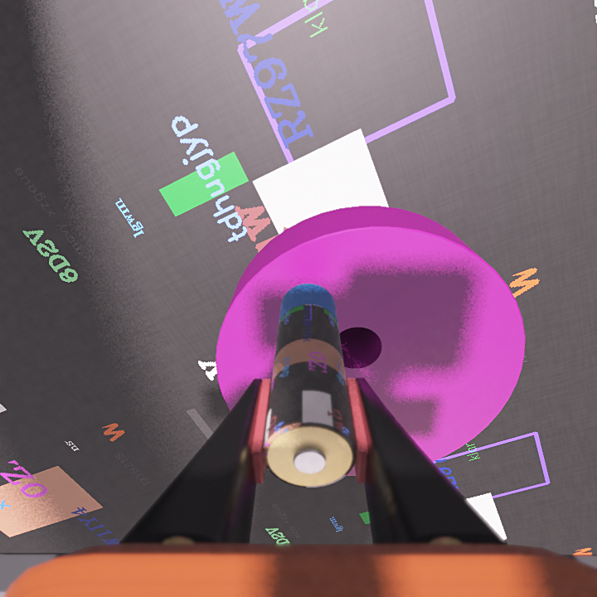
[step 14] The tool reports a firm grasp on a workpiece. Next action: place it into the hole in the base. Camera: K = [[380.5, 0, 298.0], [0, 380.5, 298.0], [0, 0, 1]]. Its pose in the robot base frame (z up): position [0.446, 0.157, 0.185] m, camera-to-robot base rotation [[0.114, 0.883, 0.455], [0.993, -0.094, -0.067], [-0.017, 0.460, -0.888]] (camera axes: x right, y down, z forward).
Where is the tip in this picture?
x=308, y=307
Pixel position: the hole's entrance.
x=356, y=348
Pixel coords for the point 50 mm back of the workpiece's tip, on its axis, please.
x=309, y=396
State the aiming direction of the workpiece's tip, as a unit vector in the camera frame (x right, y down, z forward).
[0.02, -0.46, 0.89]
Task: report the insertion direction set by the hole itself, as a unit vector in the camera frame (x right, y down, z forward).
[0.02, -0.46, 0.89]
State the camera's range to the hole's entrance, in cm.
18.4 cm
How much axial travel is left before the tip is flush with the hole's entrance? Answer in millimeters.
20.4 mm
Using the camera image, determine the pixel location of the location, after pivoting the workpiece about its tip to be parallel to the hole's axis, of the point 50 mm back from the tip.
x=309, y=396
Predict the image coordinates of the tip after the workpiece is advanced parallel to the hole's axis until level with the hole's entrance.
x=307, y=284
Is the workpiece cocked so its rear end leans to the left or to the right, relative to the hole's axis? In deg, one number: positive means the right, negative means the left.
0
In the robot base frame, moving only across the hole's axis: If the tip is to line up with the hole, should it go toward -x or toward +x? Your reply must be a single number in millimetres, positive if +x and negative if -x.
35.6
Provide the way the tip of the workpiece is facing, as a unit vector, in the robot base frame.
[0.00, 0.00, -1.00]
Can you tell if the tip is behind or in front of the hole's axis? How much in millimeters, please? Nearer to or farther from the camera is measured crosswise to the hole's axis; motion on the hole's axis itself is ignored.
In front, 36.3 mm
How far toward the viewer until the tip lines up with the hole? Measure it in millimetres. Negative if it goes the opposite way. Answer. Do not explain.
-36.3
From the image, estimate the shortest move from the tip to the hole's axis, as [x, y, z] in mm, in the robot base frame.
[35.6, 19.5, 0.0]
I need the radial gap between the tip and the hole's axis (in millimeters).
40.6 mm
